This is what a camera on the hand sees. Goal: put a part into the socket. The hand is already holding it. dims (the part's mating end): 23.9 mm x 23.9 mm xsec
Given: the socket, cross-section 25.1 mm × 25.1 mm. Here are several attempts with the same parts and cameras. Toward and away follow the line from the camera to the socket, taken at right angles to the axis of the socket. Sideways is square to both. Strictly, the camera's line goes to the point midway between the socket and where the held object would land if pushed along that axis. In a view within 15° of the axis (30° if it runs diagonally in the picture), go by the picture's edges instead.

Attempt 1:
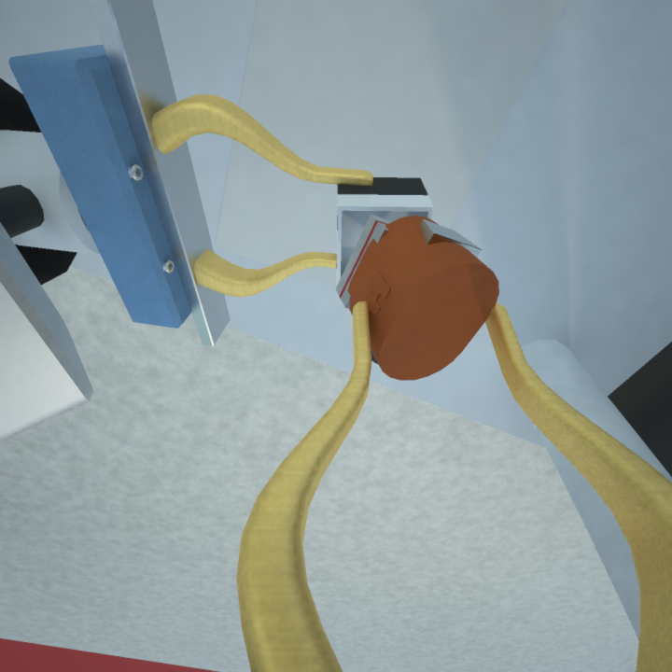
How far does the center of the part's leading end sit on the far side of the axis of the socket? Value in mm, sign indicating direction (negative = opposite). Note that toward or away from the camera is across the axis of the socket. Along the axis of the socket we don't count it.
-0.1
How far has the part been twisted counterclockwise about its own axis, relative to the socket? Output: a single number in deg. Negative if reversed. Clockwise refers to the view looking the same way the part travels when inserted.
-24

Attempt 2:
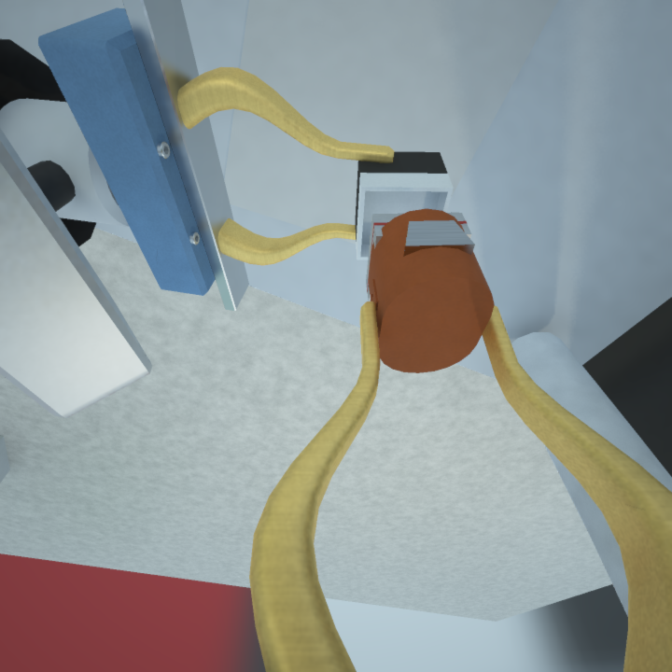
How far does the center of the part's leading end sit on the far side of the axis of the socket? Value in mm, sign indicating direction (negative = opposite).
-4.2
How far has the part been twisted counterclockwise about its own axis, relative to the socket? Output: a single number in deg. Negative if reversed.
0
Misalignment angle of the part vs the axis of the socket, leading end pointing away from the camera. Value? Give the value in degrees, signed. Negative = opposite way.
-1

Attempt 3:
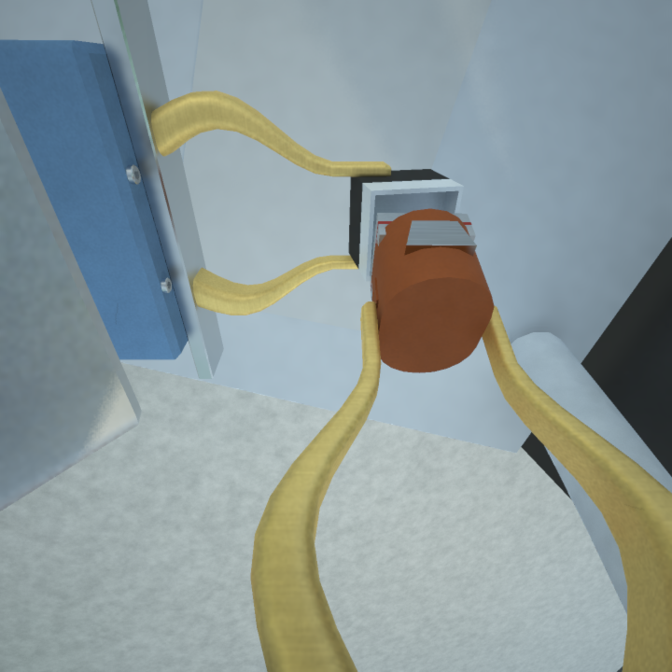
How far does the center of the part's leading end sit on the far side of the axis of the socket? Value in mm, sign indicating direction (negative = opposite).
-0.2
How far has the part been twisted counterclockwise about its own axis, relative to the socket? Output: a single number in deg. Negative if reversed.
+1

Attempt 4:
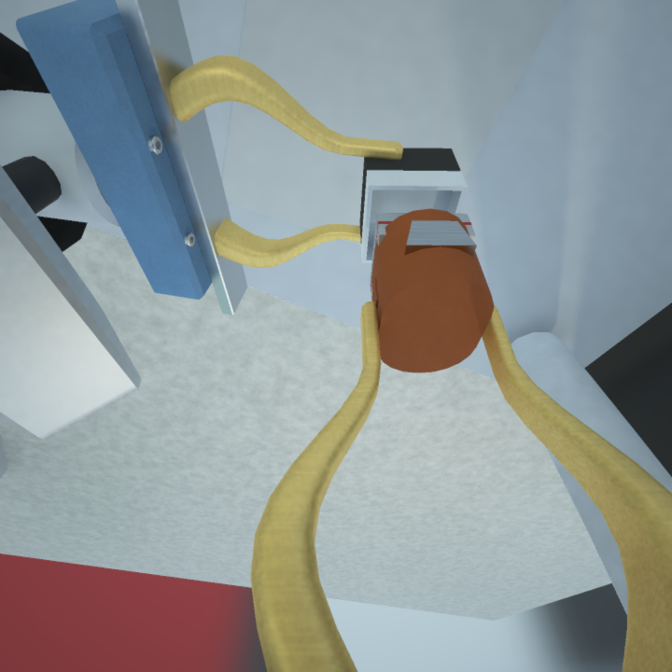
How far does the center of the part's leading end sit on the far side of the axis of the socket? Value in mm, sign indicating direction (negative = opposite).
0.0
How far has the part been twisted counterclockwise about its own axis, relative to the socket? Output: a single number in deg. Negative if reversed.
0
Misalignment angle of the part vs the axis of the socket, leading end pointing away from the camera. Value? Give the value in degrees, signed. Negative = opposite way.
0

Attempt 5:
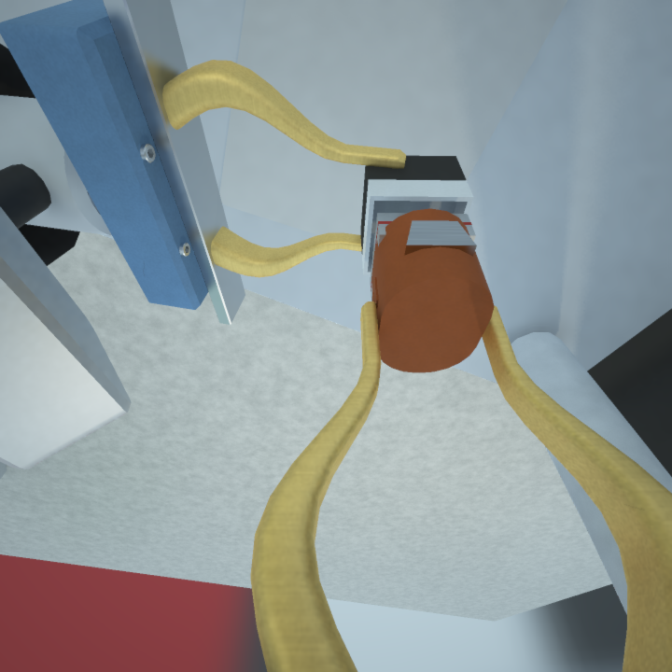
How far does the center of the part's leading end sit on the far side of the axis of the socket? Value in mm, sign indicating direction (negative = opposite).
+0.5
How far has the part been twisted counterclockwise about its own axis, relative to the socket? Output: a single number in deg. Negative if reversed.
0
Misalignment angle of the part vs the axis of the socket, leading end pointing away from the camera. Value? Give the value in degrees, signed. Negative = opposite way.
0

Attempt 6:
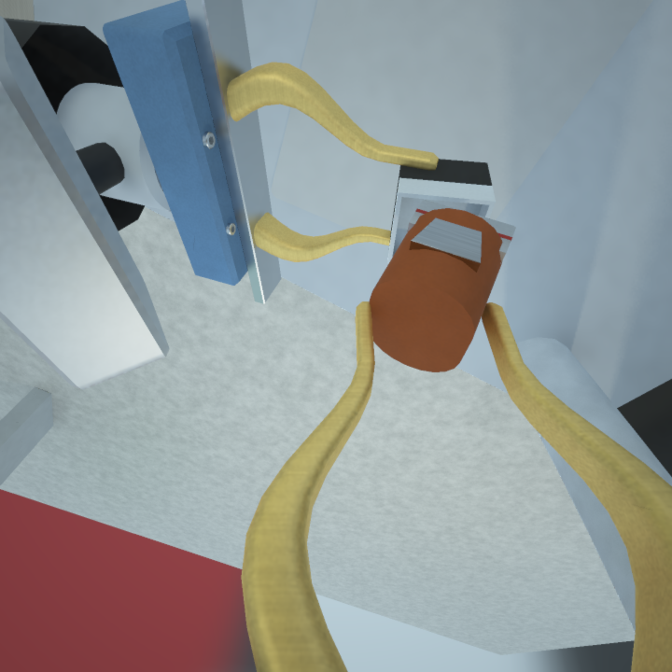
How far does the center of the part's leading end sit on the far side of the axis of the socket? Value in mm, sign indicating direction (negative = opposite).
-5.3
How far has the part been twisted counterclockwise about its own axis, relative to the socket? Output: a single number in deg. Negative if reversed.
0
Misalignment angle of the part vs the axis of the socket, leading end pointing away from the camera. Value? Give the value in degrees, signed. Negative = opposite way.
-2

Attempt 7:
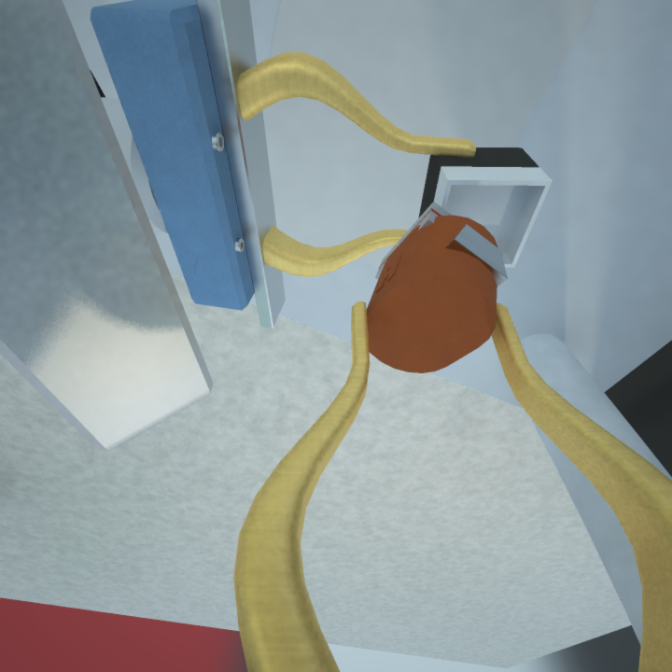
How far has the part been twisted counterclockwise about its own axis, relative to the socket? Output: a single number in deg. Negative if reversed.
-29

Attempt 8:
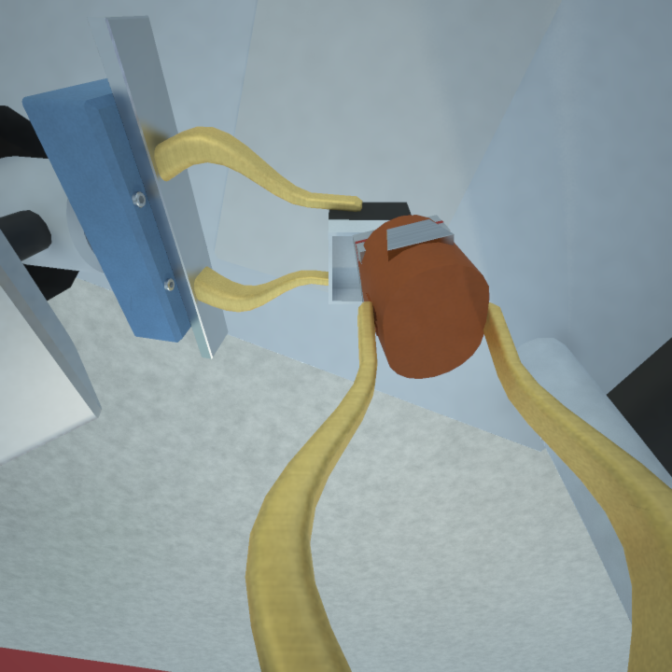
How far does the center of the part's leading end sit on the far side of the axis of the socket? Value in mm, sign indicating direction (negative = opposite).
-7.4
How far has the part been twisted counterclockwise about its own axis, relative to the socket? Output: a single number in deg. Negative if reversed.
+10
